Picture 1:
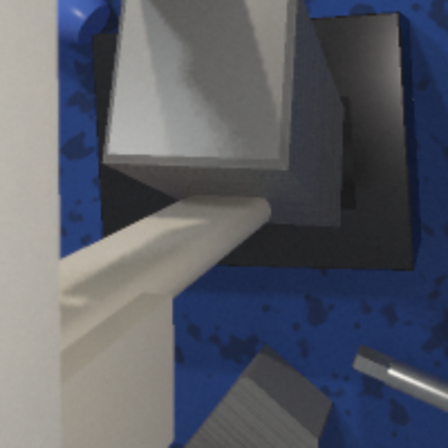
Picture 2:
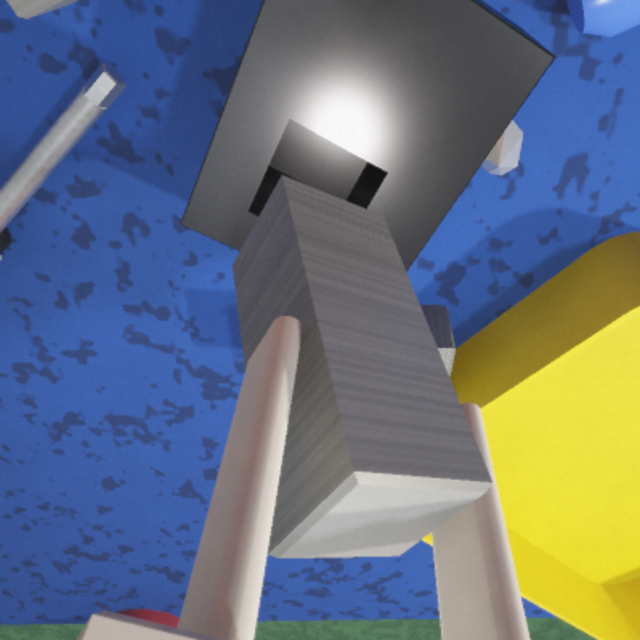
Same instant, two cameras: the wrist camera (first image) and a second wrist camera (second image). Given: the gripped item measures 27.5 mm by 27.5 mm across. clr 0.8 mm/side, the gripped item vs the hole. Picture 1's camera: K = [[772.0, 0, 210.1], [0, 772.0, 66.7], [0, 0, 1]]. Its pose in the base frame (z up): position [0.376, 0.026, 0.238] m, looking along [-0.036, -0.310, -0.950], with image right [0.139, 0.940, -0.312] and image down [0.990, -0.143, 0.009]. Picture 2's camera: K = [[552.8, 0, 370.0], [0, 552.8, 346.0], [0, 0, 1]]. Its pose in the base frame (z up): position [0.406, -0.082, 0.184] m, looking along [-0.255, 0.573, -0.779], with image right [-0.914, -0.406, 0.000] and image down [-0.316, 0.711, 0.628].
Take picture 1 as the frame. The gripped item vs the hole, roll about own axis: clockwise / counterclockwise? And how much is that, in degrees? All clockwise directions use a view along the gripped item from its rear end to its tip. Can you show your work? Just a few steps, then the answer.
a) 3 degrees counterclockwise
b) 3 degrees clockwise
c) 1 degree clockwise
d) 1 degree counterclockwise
Across its tip, its midline runs from (230, 162) to (337, 166)
Matched to the hole, that would run from (230, 165) to (337, 164)
So it's rolled about 3° clockwise
Final answer: b
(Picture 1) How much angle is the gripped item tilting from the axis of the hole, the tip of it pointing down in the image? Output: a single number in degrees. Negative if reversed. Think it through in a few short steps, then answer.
Tip at (283, 164)
50 mm back along its center line: (235, 112)
If it were straight, that would be at (218, 202)
The difference has a component of 88.8 px up in the image
At about 5.77 px/mm, that's 88.8 / 5.77 = 15.4 mm
Its rear end leans asin(15.4 / 50) = 18° that way, so its tip points down in the image
Final answer: 18
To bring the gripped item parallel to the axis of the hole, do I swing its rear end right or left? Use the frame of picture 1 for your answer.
left
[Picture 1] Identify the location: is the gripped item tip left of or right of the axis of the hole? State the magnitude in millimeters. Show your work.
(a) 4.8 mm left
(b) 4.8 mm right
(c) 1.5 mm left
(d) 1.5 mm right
Tip at (283, 164), hole at (297, 153)
Gap along the axis ≈ 23.7 mm
Pushed straight in, it lands at (303, 153)
Its miss has a component of 5.7 px right
Scale that way ≈ 3.75 px/mm
Offset = 5.7 / 3.75 = 1.5 mm
Final answer: d
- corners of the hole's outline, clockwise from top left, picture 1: (241, 100), (349, 96), (356, 208), (247, 208)
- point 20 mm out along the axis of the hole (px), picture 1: (280, 163)
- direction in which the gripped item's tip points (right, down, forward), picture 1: [0.25, 0.30, 0.92]
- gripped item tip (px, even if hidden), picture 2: (306, 237)
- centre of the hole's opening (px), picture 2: (316, 192)
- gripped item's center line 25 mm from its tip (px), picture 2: (325, 310)
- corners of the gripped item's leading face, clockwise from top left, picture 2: (283, 178), (375, 215), (325, 285), (238, 259)
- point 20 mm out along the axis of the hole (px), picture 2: (310, 225)
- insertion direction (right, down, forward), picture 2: [0.00, -0.63, 0.78]
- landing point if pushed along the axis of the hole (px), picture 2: (314, 197)
